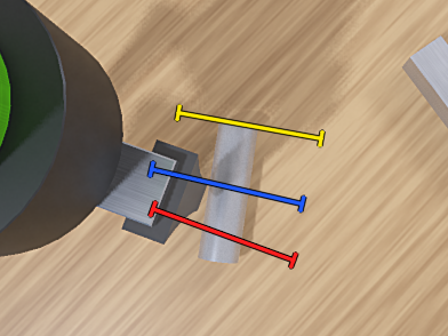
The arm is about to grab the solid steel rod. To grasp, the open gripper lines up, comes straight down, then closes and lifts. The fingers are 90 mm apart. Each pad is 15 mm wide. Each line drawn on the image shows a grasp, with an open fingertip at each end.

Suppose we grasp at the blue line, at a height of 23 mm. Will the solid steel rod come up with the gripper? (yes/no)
no
